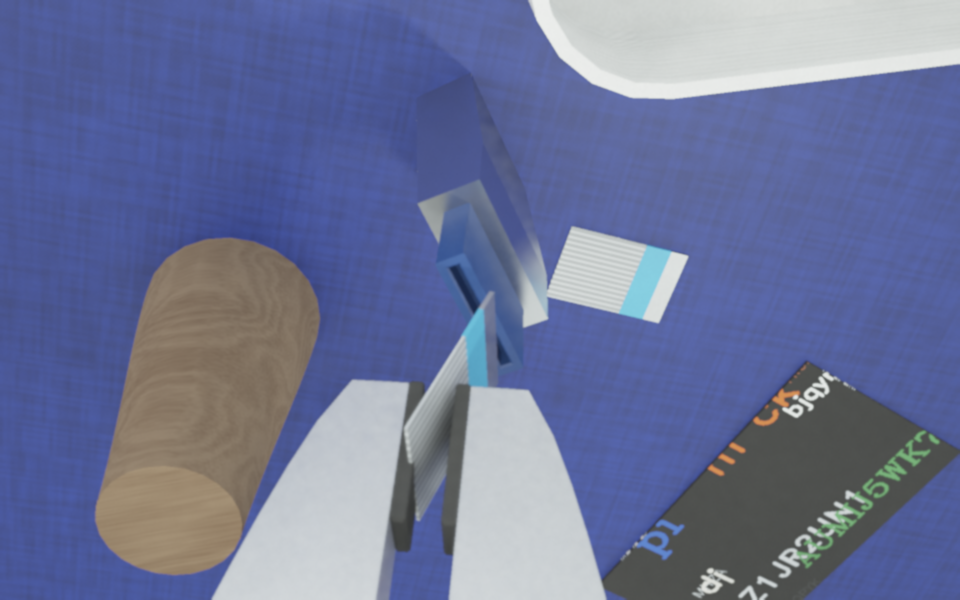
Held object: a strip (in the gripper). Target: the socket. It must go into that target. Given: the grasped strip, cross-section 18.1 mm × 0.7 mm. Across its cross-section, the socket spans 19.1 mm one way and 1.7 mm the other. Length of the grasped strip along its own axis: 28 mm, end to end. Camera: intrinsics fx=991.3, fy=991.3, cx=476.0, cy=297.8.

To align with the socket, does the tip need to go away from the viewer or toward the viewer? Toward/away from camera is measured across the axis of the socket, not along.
toward
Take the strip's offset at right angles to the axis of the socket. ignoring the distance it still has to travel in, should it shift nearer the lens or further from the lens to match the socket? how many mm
nearer the lens, 1 mm
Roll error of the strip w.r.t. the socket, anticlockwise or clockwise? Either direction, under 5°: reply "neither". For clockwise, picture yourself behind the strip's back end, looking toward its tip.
clockwise
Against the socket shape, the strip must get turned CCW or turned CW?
CCW
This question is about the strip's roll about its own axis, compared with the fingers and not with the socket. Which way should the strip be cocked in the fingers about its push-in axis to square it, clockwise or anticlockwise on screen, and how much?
clockwise, 2.9°
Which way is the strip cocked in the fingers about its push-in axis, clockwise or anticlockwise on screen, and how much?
anticlockwise, 2.9°
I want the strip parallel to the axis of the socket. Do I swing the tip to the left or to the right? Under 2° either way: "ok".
left
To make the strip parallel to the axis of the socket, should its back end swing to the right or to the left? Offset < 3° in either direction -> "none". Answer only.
right
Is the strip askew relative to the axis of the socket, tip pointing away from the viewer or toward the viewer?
toward
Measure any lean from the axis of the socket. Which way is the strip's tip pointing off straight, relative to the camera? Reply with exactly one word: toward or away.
toward
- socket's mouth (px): x=480, y=317
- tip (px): x=494, y=338
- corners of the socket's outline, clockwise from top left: x=448, y=268, x=459, y=264, x=511, y=363, x=500, y=367
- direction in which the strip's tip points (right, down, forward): [0.39, -0.61, 0.69]
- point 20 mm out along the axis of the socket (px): x=474, y=400
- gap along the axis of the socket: 0.3 cm
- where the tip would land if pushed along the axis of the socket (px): x=494, y=326
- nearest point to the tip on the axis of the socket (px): x=479, y=329
